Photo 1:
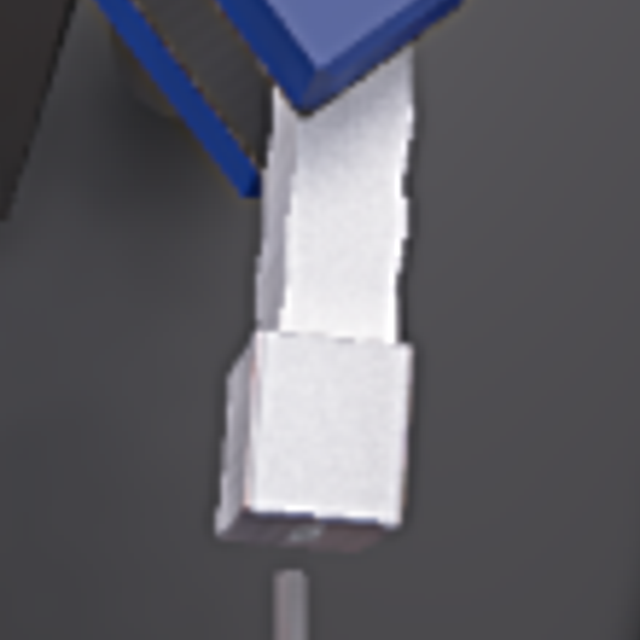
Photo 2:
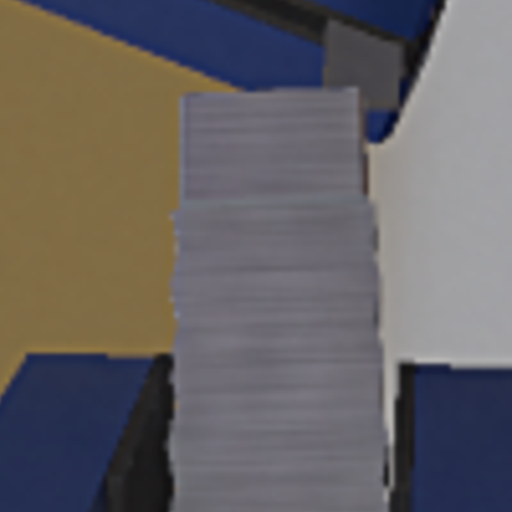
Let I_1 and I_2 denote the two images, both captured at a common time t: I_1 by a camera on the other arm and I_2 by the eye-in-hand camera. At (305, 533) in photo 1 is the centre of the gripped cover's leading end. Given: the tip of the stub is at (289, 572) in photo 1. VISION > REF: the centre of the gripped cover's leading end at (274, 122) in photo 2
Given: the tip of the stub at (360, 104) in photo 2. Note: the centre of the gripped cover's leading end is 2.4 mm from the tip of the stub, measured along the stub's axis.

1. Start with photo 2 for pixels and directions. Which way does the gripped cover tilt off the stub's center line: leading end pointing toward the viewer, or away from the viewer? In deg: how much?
toward, 7 degrees
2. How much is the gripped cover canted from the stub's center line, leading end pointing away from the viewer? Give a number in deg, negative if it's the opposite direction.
-7
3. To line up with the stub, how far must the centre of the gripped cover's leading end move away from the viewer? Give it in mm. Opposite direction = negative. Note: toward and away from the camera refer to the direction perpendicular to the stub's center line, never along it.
-0.7
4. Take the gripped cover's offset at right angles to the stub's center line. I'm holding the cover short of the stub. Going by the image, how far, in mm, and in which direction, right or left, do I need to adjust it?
7.7 mm, right
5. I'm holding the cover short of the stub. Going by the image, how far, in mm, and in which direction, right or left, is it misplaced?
7.7 mm, left
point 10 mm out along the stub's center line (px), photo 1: (283, 430)
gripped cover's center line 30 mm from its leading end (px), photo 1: (337, 104)
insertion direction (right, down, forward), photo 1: [0.04, 1.00, -0.07]
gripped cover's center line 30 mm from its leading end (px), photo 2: (279, 415)
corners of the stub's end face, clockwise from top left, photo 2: (321, 99), (399, 100), (399, 109), (321, 107)
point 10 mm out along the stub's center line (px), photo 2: (356, 186)
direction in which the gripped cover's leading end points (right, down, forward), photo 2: [-0.04, -0.83, 0.56]
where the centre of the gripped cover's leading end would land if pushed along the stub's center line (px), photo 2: (276, 104)
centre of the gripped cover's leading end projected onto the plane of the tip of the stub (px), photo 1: (306, 569)
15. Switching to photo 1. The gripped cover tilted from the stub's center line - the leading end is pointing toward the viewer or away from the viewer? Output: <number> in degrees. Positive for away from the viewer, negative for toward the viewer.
-5
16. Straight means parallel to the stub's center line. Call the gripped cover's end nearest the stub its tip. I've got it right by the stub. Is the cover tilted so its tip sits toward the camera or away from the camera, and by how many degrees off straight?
Tip toward the camera, 5°
